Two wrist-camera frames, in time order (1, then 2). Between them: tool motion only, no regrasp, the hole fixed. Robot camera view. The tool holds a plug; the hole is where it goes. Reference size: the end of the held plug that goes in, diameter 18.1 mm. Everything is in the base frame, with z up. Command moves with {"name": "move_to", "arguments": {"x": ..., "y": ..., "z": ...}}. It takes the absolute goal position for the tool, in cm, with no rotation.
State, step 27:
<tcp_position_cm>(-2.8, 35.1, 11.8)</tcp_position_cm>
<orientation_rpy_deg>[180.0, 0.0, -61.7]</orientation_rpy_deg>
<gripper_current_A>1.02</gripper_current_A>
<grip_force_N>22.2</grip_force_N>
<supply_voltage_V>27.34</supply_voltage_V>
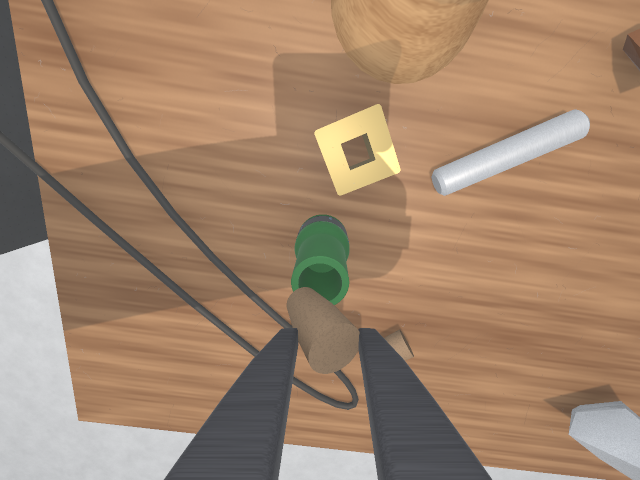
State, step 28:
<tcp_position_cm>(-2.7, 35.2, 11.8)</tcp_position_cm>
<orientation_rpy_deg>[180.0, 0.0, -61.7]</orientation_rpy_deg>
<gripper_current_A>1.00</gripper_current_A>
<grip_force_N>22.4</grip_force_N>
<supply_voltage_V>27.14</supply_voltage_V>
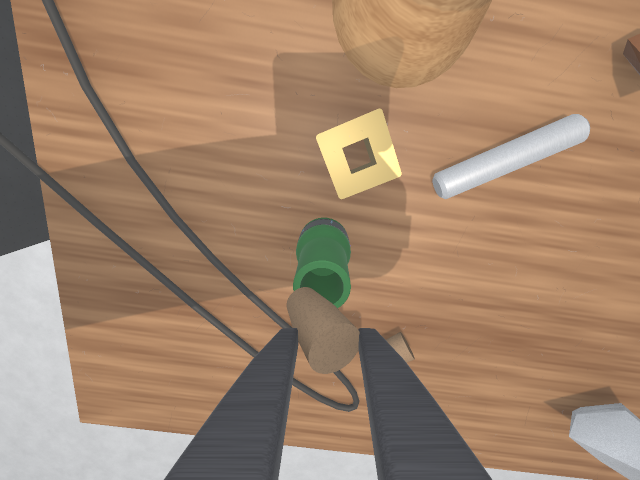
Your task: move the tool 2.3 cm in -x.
{"name": "move_to", "arguments": {"x": -5.0, "y": 35.2, "z": 11.8}}
